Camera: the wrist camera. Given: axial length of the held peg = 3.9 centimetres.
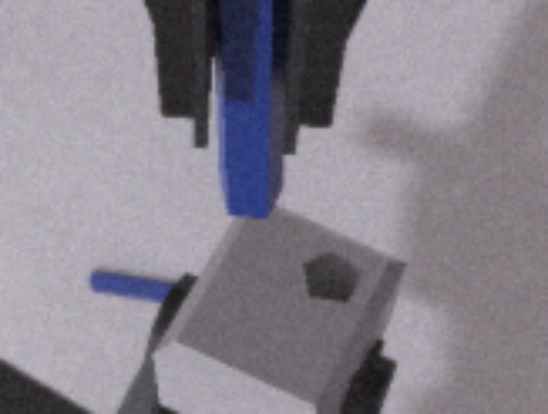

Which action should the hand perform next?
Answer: Twist the held peg 2 degrees clockwise, as seen from its rear end. Move the held peg 11.0 mm right and 5.9 mm to the far side. Then slide it straight in.
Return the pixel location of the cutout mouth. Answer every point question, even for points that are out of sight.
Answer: (331, 276)
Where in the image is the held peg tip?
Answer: (250, 193)
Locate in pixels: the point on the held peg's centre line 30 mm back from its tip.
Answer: (250, 10)
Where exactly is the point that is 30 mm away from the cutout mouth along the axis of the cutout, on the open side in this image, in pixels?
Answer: (354, 148)
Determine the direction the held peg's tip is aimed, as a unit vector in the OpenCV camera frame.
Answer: [-0.07, 0.36, 0.93]
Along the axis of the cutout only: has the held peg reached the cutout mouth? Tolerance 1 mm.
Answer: no
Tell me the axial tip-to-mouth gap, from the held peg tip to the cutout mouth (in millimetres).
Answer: 27.4 mm
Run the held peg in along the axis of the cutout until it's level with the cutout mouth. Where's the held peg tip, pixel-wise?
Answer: (246, 305)
